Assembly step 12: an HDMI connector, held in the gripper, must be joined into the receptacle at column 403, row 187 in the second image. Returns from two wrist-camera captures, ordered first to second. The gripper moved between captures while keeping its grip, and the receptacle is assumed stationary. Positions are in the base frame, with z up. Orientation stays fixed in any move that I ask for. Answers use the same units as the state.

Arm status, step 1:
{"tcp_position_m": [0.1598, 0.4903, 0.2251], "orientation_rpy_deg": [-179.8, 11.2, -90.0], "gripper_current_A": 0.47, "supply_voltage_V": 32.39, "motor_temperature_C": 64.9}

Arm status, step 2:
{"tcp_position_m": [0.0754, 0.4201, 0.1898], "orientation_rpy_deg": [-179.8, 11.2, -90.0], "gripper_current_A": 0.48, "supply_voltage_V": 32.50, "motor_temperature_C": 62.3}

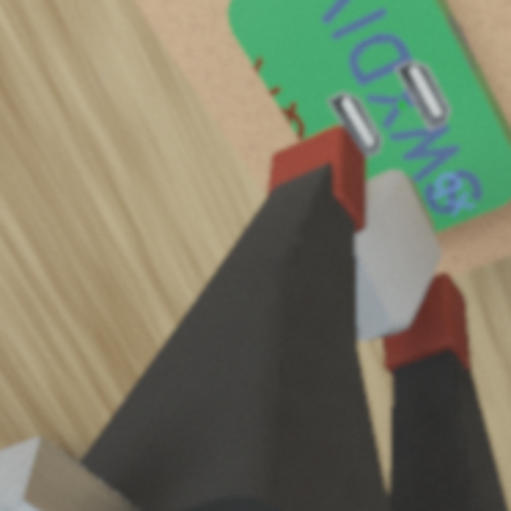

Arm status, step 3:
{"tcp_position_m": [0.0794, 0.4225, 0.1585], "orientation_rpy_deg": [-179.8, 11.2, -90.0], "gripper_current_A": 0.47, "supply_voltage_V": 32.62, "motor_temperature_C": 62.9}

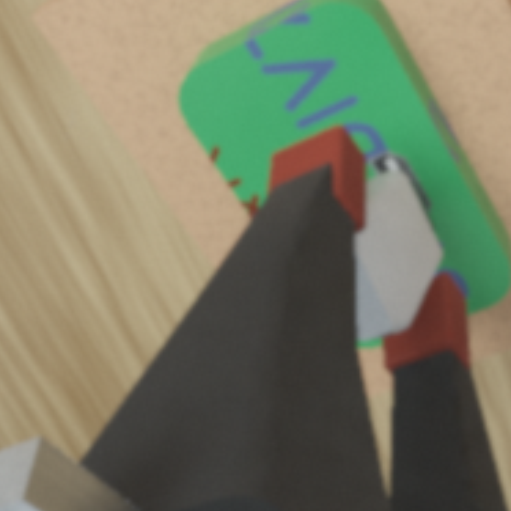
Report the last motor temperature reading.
62.9 C

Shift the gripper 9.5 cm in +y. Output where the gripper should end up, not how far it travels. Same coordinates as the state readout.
[0.0794, 0.5175, 0.1585]

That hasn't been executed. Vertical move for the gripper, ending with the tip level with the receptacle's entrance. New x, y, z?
[0.0794, 0.4225, 0.1564]

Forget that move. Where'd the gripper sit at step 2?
[0.0754, 0.4201, 0.1898]
